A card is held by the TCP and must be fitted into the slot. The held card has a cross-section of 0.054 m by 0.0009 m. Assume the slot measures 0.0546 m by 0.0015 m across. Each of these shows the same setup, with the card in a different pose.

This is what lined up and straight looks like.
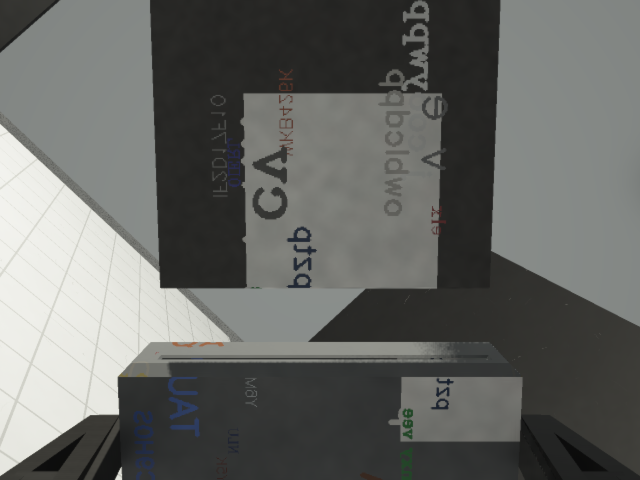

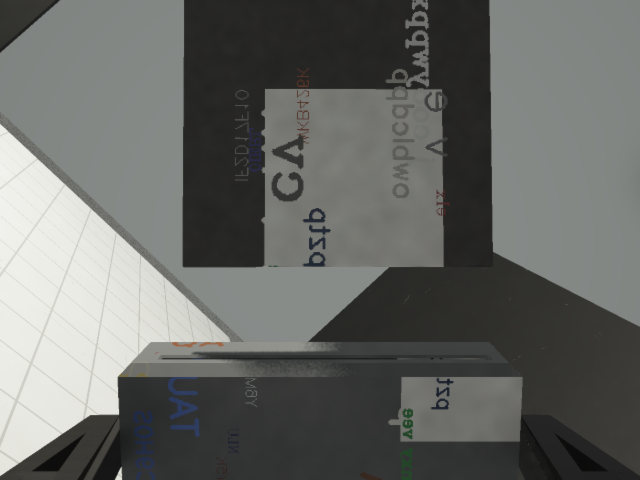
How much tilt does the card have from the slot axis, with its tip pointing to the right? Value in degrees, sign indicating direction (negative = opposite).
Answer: 0
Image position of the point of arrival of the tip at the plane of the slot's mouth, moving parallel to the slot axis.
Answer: [338, 346]

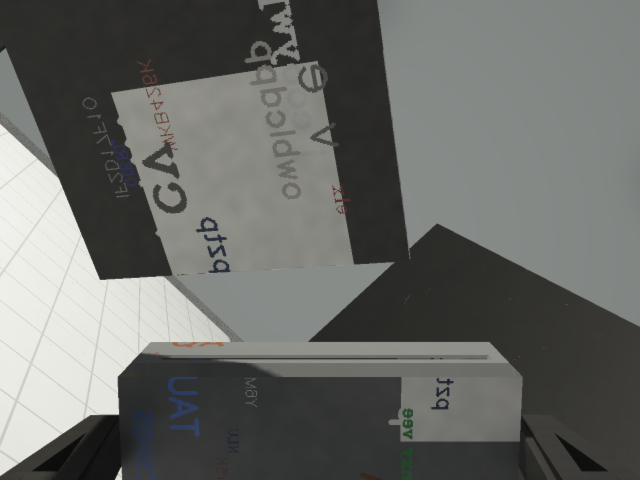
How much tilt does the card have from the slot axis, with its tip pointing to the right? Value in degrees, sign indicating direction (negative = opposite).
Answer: 11
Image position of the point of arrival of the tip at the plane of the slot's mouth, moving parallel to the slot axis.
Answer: [246, 357]
